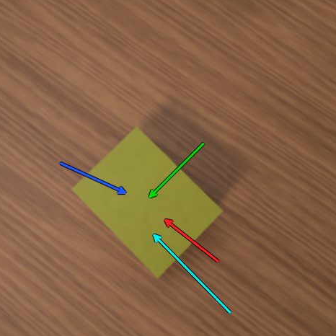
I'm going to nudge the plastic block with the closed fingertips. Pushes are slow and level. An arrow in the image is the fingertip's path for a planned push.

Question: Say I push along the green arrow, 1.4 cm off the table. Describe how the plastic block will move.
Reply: It slides along with almost no turn.
